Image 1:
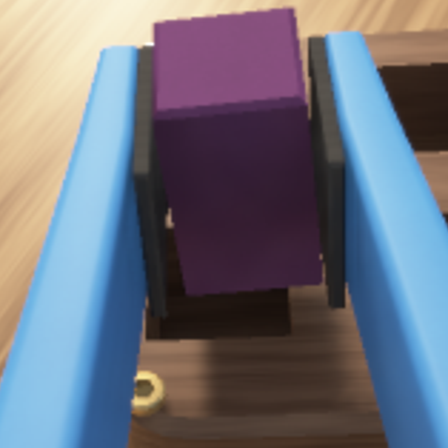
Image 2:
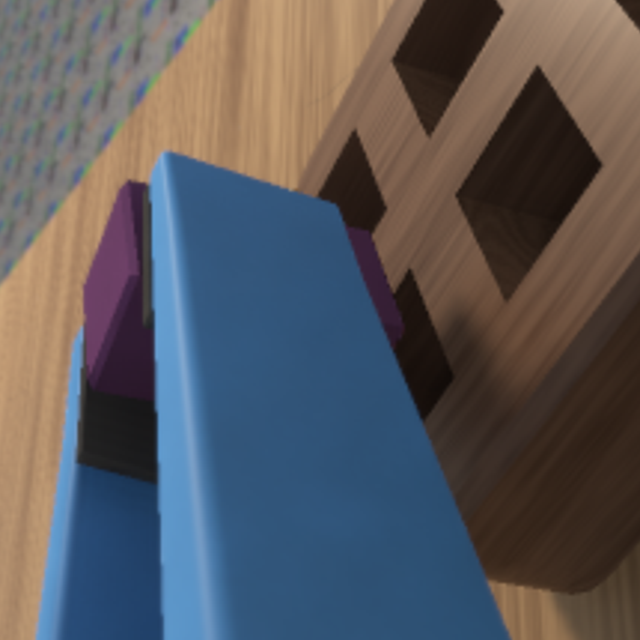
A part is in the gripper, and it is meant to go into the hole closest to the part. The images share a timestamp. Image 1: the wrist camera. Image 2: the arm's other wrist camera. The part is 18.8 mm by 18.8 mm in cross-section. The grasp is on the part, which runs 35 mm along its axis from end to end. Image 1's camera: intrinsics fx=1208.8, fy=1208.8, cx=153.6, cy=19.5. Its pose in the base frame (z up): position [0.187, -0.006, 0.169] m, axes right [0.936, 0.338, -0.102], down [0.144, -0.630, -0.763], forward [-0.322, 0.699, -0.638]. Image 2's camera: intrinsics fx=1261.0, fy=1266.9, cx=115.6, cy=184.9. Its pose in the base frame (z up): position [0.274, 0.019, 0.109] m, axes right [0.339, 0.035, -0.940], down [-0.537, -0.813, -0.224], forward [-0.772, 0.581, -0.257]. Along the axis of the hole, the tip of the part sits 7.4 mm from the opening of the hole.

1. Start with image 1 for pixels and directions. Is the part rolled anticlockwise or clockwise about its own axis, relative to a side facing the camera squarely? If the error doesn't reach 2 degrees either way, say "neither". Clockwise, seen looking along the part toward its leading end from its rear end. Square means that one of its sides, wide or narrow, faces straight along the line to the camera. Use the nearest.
Clockwise
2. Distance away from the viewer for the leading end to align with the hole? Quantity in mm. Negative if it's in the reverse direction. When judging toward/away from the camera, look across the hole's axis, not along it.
-0.3
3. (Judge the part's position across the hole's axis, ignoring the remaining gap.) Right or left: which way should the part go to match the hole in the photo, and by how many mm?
Left, 5.4 mm
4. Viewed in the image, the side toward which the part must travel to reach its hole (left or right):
Left
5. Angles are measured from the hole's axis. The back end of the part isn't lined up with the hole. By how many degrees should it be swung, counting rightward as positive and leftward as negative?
+2°
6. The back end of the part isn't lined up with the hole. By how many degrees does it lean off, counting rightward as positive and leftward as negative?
-2°
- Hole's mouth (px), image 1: (217, 278)
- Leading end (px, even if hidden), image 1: (251, 241)
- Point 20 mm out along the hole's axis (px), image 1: (207, 186)
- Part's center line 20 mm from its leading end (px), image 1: (237, 142)
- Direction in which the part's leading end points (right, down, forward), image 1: [0.14, 0.77, 0.62]
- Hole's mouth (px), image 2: (394, 375)
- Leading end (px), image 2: (362, 332)
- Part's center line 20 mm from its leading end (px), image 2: (218, 304)
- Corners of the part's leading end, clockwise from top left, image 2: (373, 241), (405, 329), (350, 425), (324, 335)
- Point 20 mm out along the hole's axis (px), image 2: (258, 346)
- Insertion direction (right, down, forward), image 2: [0.94, 0.22, 0.26]
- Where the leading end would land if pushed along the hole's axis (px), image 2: (412, 343)
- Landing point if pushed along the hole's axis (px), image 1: (254, 274)
